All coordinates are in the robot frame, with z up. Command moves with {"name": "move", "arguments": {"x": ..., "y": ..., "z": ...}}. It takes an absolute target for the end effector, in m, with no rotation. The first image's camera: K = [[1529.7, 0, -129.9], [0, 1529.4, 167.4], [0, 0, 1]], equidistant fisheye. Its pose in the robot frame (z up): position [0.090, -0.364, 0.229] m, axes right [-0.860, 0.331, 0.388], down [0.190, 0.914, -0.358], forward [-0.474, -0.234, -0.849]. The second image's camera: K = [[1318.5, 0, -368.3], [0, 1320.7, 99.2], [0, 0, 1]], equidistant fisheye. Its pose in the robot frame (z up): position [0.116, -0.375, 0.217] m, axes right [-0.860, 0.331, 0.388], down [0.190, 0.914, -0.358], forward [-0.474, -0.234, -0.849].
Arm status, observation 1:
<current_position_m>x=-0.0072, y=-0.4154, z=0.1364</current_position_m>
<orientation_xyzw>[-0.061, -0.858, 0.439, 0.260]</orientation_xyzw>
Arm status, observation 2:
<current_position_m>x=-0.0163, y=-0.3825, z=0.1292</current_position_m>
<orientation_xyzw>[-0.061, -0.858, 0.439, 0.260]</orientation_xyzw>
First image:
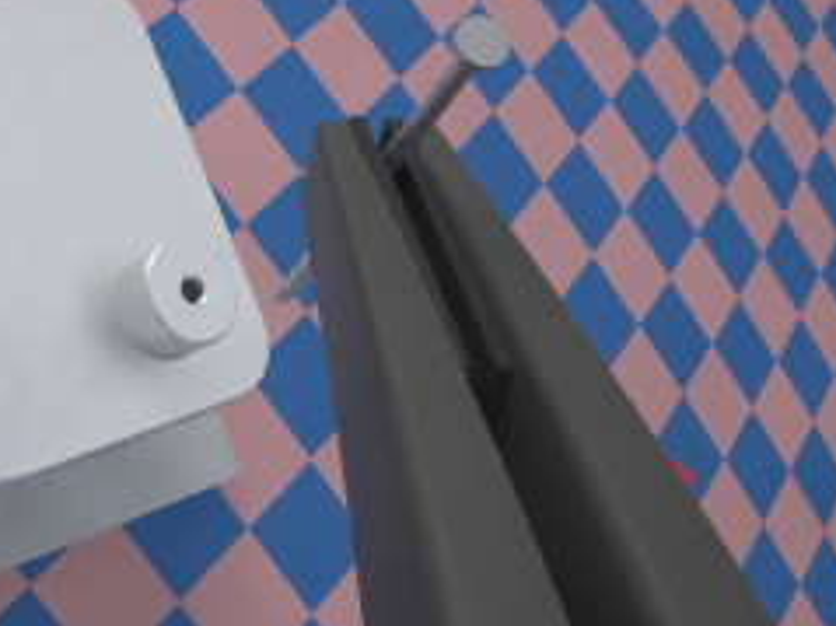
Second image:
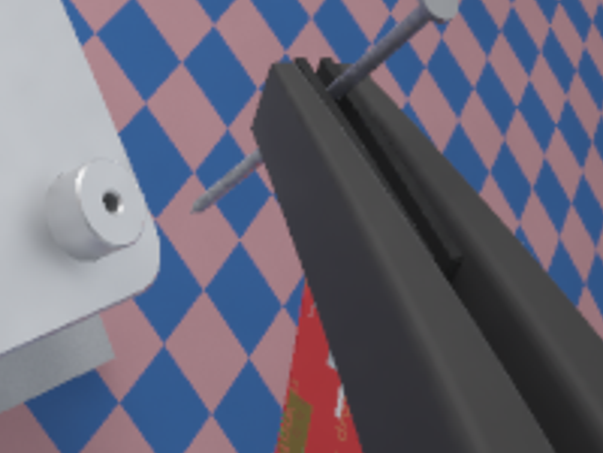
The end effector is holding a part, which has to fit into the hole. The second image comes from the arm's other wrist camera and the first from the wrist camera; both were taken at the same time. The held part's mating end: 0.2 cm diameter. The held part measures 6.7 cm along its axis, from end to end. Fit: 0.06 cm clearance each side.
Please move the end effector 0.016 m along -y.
{"name": "move", "arguments": {"x": -0.0163, "y": -0.3985, "z": 0.1292}}
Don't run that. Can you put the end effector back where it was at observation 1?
{"name": "move", "arguments": {"x": -0.0072, "y": -0.4154, "z": 0.1364}}
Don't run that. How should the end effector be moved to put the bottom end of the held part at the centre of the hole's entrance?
{"name": "move", "arguments": {"x": -0.0161, "y": -0.3885, "z": 0.1161}}
